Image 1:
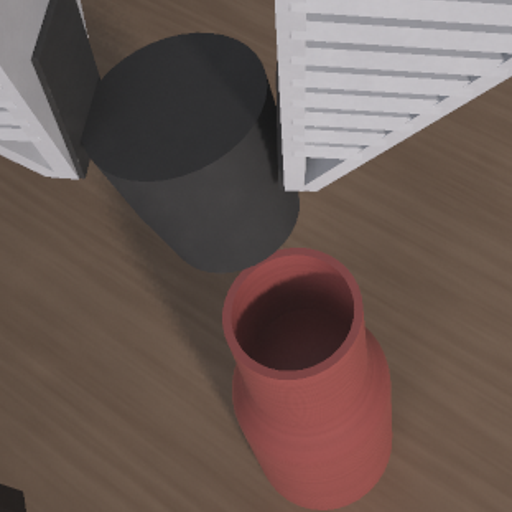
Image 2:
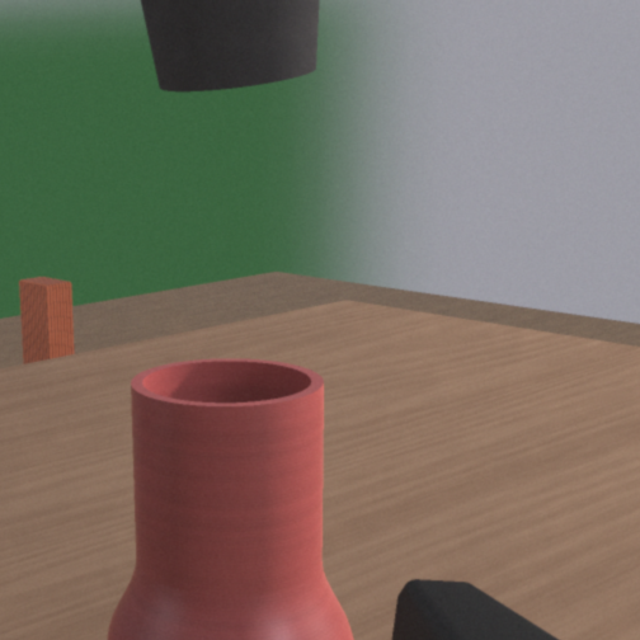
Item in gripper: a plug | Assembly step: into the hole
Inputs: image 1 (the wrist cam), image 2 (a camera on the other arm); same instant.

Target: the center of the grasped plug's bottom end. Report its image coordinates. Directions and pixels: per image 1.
(234, 213)
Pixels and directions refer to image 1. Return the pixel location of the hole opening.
(292, 310)
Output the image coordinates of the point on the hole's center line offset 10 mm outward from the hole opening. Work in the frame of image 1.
(286, 287)
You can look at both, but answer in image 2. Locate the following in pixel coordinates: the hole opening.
(226, 380)
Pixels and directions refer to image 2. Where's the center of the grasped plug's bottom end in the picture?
(236, 77)
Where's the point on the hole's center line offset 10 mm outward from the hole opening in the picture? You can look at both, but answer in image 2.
(225, 312)
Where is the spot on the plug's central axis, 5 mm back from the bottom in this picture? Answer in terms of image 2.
(233, 38)
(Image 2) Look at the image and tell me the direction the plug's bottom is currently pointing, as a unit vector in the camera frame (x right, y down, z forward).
[0.14, 0.93, 0.34]
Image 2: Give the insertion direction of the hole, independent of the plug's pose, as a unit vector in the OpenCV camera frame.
[0.04, 0.97, 0.23]
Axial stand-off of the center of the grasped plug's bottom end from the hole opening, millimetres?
42.0 mm
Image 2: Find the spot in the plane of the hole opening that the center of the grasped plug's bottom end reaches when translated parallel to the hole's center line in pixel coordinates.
(239, 389)
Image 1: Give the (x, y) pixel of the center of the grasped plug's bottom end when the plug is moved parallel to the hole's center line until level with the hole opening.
(269, 325)
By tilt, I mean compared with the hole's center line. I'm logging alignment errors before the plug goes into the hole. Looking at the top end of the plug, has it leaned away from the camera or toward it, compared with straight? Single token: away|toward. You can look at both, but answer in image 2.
toward
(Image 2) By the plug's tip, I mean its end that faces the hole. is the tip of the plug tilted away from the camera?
yes
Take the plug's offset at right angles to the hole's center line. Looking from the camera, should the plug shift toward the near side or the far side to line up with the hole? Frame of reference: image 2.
Far side
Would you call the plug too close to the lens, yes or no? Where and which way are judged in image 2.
Yes
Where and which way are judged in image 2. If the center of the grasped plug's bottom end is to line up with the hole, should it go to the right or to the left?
left
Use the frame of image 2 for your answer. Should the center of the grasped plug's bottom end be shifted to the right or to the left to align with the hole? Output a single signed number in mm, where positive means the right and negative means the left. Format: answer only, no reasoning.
-1.8
